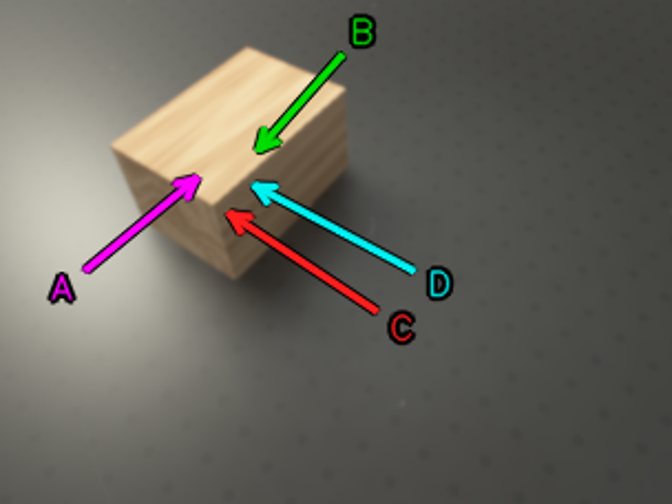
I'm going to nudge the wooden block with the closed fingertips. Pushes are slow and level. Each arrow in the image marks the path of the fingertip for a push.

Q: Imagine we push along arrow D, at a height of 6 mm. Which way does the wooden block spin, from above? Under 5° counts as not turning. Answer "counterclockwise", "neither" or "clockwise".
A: neither
